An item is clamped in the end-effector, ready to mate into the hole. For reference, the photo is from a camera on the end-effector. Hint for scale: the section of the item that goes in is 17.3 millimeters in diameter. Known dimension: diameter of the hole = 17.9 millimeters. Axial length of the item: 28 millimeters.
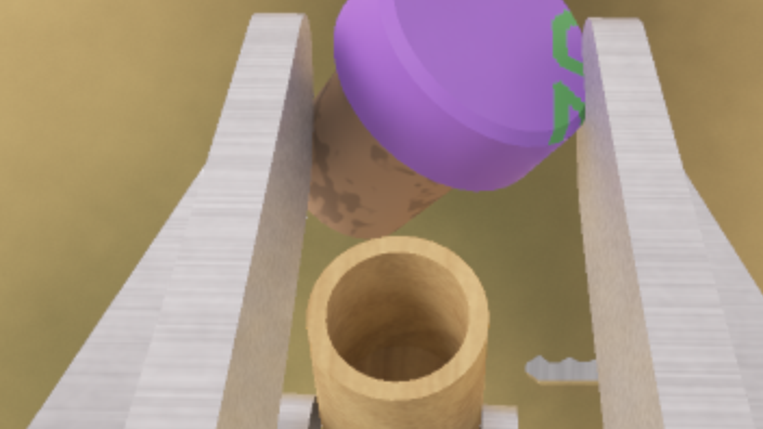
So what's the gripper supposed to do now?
Swing the item's rear end 31.8° left, pivoting on its tip. Move the item 4.4 mm right. Then slide it straight in.
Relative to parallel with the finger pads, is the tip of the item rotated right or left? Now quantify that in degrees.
Left, 31.7°
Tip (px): (350, 173)
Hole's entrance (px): (397, 315)
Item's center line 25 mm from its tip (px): (480, 43)
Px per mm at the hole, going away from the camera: 7.3
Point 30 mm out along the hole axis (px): (392, 183)
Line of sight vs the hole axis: 27.5°
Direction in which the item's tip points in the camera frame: [-0.52, 0.54, 0.66]
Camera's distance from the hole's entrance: 18.0 cm
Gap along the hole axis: 32.7 mm
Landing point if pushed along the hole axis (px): (361, 317)
